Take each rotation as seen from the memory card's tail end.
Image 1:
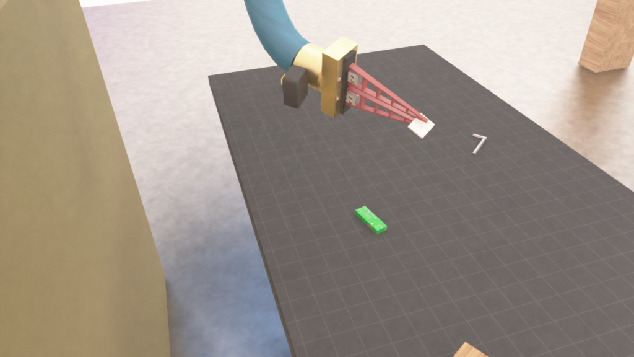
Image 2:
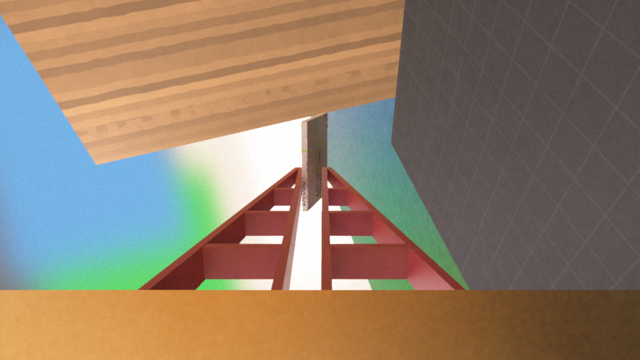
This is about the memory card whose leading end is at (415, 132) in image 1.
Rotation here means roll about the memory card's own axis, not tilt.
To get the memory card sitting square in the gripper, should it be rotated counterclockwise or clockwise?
Clockwise
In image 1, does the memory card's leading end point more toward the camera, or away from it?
Toward
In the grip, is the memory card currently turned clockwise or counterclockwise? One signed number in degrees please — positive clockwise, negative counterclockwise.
-17
